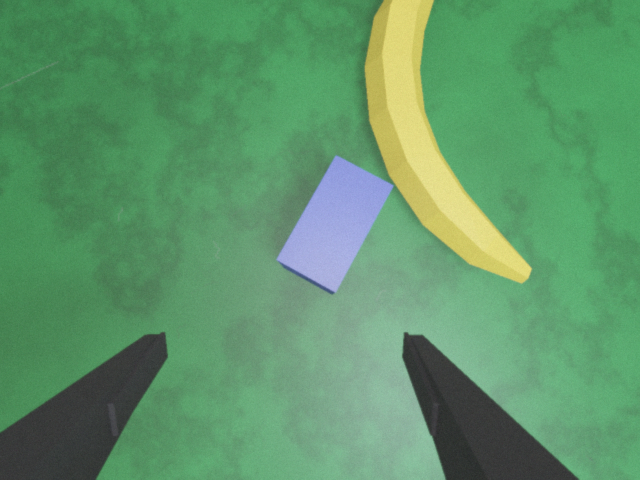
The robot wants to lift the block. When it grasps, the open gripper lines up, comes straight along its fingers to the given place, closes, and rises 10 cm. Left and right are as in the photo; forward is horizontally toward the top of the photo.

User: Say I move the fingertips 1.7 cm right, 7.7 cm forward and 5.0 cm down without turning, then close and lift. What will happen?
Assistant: It slips out as the fingers close.

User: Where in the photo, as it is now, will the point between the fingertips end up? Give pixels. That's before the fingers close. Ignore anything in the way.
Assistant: [332, 163]
